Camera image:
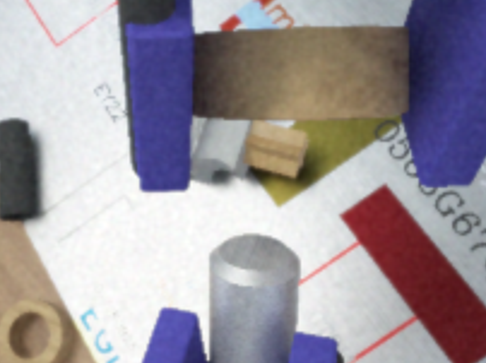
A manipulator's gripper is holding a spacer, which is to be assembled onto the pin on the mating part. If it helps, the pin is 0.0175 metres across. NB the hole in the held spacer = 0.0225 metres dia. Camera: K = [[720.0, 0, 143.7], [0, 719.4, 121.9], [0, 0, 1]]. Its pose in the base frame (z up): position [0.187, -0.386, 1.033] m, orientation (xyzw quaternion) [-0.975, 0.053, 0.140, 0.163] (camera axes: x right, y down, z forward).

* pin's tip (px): (254, 251)
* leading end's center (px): (293, 112)
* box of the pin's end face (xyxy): [218, 233, 290, 270]
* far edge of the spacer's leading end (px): (293, 106)
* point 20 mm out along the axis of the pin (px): (257, 154)
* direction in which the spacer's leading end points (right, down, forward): [0.02, 1.00, 0.08]
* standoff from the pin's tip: 31.0 mm
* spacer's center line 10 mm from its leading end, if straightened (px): (296, 53)
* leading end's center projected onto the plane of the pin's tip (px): (286, 275)
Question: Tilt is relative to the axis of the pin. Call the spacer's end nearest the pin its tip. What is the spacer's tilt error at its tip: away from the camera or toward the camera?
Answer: The tip is off by 16.7° toward the camera.
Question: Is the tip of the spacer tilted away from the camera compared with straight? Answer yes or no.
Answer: no
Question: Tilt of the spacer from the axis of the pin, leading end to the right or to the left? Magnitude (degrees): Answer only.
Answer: right, 2.5 degrees
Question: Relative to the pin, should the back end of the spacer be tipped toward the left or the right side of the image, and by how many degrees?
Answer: Toward the right side, 2.5 degrees
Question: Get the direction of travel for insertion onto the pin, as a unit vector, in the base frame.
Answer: [-0.20, -0.76, -0.62]
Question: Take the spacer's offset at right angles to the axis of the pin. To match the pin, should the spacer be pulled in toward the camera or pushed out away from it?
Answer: Pushed out
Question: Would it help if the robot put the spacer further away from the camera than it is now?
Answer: Yes
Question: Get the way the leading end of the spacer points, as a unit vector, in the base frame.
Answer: [-0.15, -0.91, -0.38]
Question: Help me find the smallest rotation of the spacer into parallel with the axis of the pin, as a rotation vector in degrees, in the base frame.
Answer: [16, -1, -4]
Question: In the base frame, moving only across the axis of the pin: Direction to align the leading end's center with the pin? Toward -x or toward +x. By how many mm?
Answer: -x, 5.8 mm
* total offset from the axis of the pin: 9.5 mm
